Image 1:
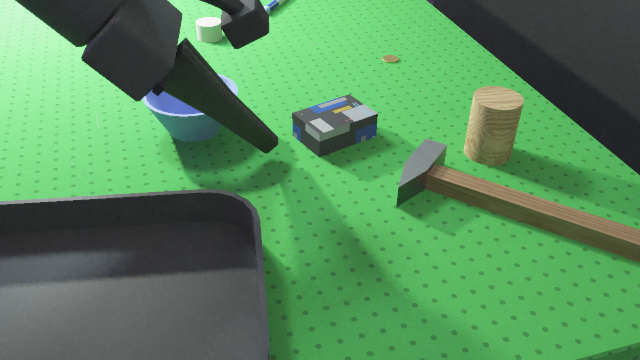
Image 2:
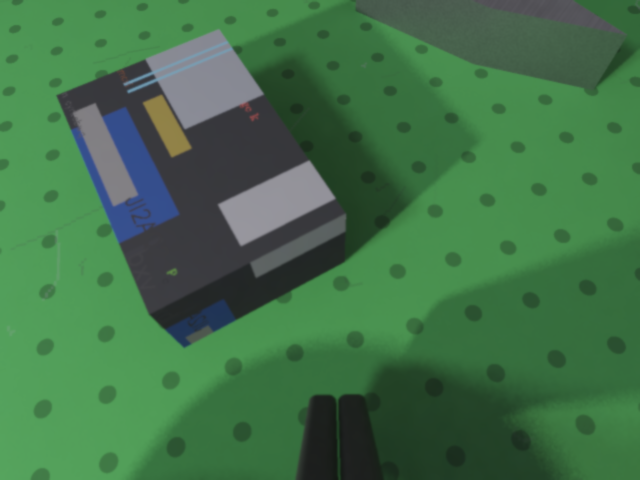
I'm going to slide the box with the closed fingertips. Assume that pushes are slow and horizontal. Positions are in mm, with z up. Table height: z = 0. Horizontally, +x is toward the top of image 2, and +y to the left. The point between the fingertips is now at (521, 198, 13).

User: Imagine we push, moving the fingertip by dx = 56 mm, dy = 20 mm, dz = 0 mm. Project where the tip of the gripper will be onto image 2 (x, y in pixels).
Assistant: (256, 193)

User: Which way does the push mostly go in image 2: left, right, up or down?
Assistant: up

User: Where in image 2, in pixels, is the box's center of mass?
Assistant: (202, 180)

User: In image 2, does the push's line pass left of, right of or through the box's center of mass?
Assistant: Right of it

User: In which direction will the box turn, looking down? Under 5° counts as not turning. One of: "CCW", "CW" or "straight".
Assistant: CCW

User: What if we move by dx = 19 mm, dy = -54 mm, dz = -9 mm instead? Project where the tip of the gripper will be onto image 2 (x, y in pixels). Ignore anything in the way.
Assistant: (568, 344)
